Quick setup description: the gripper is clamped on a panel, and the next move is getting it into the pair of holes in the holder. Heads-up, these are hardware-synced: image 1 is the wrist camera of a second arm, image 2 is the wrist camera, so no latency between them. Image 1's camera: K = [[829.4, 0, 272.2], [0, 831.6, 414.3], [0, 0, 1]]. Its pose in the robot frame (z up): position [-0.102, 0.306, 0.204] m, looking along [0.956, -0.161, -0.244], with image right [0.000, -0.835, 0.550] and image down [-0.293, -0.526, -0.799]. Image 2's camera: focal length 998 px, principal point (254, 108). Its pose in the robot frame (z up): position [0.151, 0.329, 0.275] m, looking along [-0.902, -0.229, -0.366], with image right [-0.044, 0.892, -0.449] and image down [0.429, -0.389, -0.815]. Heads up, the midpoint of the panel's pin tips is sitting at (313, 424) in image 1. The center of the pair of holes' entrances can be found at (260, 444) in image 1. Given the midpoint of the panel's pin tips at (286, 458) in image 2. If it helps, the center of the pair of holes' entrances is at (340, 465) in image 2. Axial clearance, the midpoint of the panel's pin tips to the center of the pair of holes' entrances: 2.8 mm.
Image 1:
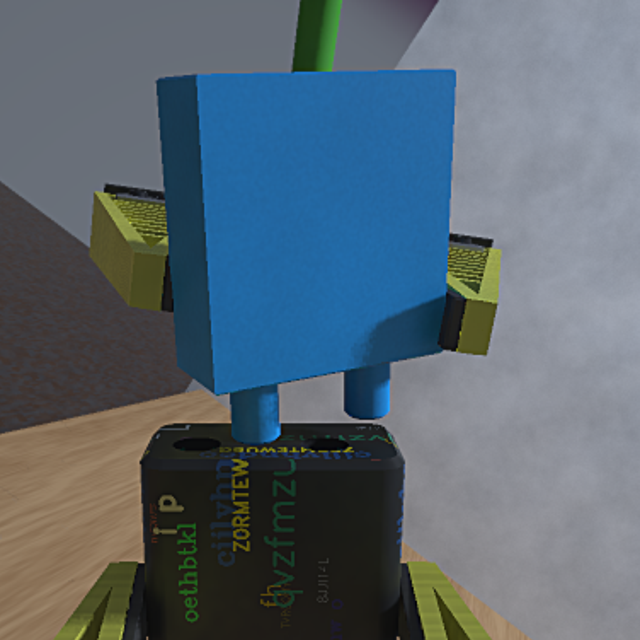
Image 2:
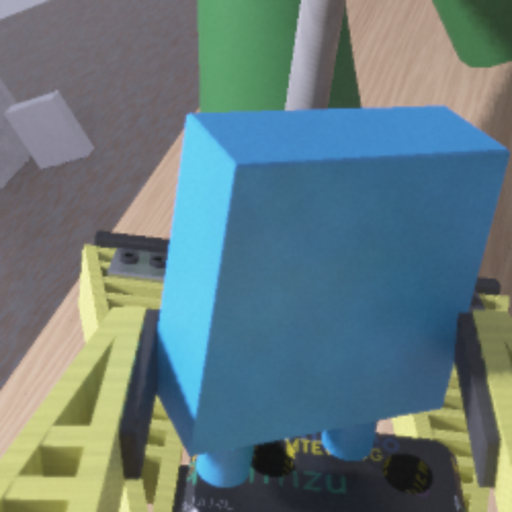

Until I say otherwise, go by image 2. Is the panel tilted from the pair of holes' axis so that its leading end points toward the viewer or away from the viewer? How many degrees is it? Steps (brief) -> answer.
Leading end at (286, 458)
50 mm back along its center line: (344, 170)
If it were straight, that would be at (334, 187)
The difference has a component of 20.7 px away from the viewer
At about 3.8 px/mm, that's 20.7 / 3.8 = 5.4 mm
Its tail end leans asin(5.4 / 50) = 6° that way, so its leading end points toward the viewer
Answer: 6 deg toward
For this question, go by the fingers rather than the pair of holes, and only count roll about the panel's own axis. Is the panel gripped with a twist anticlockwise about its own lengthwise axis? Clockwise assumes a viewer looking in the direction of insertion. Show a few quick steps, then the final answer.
Across its leading end, its midline runs from (198, 475) to (366, 441)
Square in the fingers, that would run from (192, 443) to (379, 472)
So it's rolled about 27° anticlockwise
Answer: Yes
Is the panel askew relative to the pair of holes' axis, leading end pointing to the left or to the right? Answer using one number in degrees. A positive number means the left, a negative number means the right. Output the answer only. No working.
1
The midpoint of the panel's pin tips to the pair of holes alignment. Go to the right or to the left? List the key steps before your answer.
Leading end at (286, 458), pair of holes at (340, 465)
Gap along the axis ≈ 2.8 mm
Pushed straight in, it lands at (284, 470)
Its miss has a component of 54.1 px to the left
Scale that way ≈ 6.38 px/mm
Offset = 54.1 / 6.38 = 8.5 mm
Answer: Right
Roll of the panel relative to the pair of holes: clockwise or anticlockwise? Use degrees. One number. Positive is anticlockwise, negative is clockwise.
26
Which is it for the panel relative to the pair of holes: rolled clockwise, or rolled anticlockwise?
Anticlockwise
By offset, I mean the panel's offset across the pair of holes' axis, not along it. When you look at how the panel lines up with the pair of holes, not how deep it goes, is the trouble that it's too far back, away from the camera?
No
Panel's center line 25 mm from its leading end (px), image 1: (311, 280)
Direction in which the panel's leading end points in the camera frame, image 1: [0.03, 0.93, 0.36]
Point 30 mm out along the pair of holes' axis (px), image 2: (371, 317)
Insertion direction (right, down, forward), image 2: [-0.11, 0.88, 0.46]
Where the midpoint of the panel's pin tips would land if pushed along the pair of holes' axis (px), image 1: (312, 440)
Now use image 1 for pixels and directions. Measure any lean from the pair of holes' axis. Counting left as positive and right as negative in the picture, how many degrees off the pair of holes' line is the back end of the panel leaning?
2°
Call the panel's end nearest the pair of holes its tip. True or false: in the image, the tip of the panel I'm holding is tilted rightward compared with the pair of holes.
True
